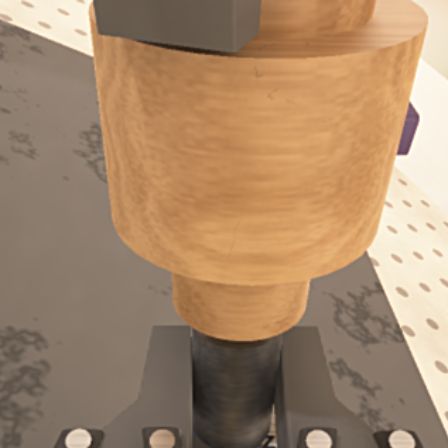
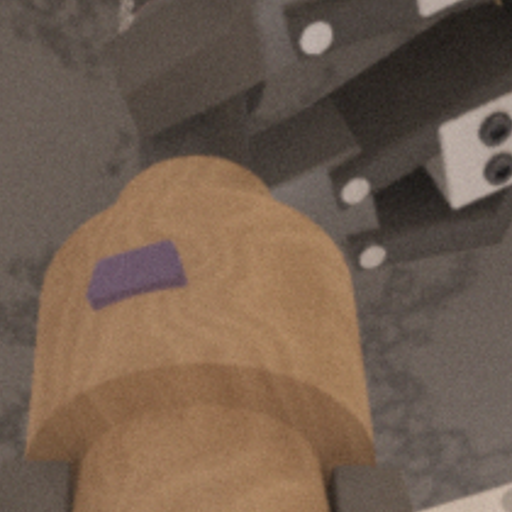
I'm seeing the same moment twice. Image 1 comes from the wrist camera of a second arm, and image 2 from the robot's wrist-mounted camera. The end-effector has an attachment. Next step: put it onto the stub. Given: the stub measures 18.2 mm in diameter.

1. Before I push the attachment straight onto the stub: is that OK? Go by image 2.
Yes. It's lined up and straight, so push it straight on.
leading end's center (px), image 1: x=239, y=298
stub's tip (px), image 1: x=238, y=318
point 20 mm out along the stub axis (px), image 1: x=243, y=227
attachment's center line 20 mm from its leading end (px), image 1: x=245, y=201
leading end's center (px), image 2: x=194, y=225
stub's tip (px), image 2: x=193, y=204
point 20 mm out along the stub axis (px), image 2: x=195, y=296
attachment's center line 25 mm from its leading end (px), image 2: x=196, y=346
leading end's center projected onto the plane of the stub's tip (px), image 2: x=193, y=204
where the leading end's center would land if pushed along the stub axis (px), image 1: x=238, y=318

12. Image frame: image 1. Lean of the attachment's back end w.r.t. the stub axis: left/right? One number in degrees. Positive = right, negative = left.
0
